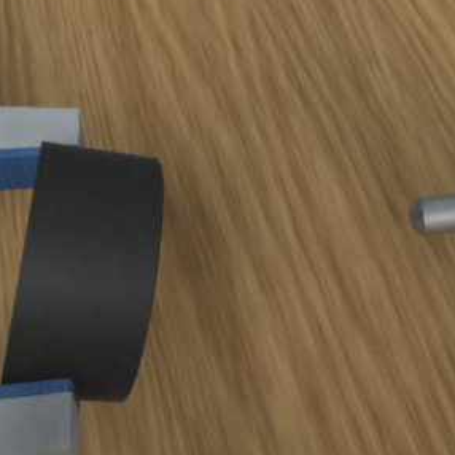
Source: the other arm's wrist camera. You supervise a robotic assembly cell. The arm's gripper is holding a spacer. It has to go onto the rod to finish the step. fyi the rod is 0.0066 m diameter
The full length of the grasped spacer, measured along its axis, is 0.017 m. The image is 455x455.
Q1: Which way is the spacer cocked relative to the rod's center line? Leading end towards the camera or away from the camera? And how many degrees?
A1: Away, 14 degrees
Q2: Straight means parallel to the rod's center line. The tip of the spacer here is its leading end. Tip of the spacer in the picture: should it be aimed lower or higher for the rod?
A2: higher
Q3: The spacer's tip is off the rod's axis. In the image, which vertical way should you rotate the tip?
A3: Up
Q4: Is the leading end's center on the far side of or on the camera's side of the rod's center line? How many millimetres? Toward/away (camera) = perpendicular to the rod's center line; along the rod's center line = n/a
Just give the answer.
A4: Camera's side, 5.4 mm
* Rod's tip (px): [411, 218]
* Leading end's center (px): [139, 277]
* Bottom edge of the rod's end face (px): [412, 228]
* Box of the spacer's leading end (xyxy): [117, 158, 164, 402]
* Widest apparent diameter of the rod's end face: 22 px
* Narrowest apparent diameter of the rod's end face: 4 px
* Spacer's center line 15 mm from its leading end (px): [38, 266]
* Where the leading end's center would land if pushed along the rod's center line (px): [421, 242]
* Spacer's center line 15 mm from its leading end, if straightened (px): [39, 289]
